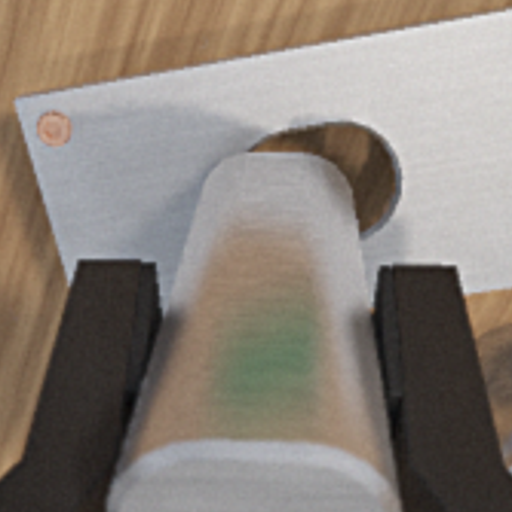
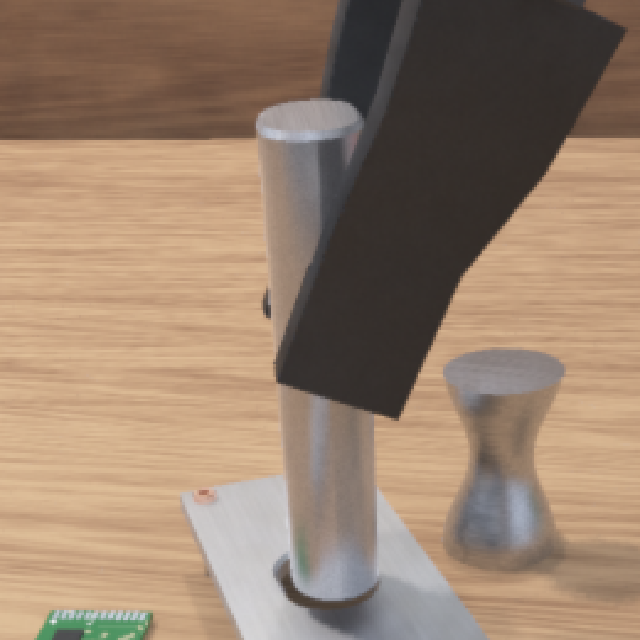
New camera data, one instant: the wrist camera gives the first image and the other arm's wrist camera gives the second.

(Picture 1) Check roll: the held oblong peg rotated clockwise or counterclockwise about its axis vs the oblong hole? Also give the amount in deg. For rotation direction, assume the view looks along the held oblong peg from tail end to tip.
10° clockwise
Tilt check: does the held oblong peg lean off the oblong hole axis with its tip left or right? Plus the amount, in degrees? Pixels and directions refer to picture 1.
1° right
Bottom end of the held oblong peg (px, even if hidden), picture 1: [276, 204]
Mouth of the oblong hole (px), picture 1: [317, 188]
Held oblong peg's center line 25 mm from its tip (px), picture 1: [273, 258]
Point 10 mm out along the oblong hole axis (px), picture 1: [319, 206]
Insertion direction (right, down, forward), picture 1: [0.02, -0.52, 0.85]
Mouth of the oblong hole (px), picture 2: [325, 575]
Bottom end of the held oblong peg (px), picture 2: [334, 571]
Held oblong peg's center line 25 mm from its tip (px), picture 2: [328, 466]
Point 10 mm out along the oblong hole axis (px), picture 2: [323, 535]
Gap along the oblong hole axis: 4.7 mm
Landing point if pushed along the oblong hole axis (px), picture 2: [335, 590]
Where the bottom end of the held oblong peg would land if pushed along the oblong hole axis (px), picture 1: [276, 196]
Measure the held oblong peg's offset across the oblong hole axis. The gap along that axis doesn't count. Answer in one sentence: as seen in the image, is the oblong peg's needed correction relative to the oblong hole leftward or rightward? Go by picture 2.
Its needed correction is leftward.
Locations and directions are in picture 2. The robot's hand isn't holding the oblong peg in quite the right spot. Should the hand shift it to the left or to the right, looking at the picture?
It should shift it to the left.
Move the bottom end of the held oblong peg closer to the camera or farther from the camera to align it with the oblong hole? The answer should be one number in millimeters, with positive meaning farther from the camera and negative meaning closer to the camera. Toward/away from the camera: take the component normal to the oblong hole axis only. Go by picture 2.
+6.8
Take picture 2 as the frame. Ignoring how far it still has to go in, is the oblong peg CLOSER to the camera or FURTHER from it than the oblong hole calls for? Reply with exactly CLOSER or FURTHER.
CLOSER
